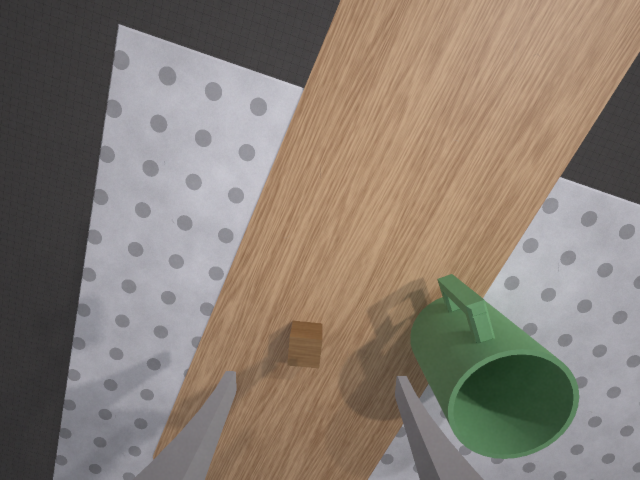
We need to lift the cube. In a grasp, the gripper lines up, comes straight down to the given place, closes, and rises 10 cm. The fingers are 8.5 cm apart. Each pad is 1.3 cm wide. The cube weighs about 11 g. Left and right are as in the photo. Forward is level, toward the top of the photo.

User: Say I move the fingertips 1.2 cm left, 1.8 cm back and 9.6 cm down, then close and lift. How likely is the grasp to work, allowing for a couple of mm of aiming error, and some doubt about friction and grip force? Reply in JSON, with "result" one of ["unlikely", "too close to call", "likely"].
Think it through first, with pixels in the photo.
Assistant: Open fingertips: [255, 322] and [353, 324]
Their height above the table: 0.7 cm
Way in: clear.
The fingers overlap it by 2.0 cm from their tips.
Width at the pads: 2.6 cm
Once gripped, the pads press on it head-on.
Weight: about 11 g
Center of mass: [305, 343], 1.2 cm horizontally from the middle of where it's gripped
The pads can hold that.
Answer: {"result": "likely"}

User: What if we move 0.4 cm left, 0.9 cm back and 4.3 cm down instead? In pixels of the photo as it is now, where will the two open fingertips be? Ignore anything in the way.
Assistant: [248, 348] and [373, 351]

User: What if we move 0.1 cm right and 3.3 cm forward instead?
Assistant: [234, 323] and [402, 328]

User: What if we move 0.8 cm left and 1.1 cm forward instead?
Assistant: [220, 363] and [382, 367]

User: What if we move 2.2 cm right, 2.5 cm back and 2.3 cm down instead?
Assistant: [284, 389] and [420, 393]
